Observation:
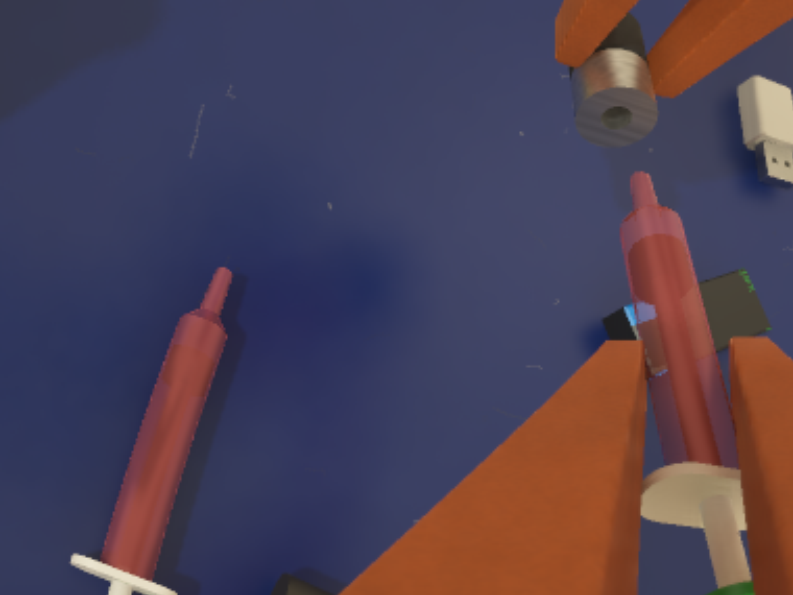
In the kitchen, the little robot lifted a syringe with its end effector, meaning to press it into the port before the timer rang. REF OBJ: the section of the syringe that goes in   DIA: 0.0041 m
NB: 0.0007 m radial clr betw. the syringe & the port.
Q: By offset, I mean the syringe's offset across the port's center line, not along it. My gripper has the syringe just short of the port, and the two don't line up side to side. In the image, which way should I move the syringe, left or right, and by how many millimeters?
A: Left, 2 mm
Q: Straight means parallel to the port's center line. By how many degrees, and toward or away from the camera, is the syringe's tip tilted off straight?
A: 8.8 degrees, away from the camera.
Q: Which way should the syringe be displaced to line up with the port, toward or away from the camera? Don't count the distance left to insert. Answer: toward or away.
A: away
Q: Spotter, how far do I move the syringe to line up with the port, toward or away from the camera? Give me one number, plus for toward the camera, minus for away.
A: -3 mm
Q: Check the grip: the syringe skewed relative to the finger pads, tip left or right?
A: Left
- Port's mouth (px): (616, 118)
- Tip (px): (639, 179)
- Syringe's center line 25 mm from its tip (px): (664, 289)
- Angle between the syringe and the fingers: 31.8°
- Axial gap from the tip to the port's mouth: 18 mm
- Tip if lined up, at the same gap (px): (629, 192)
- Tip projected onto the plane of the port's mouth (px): (626, 105)
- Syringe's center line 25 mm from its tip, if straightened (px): (664, 306)
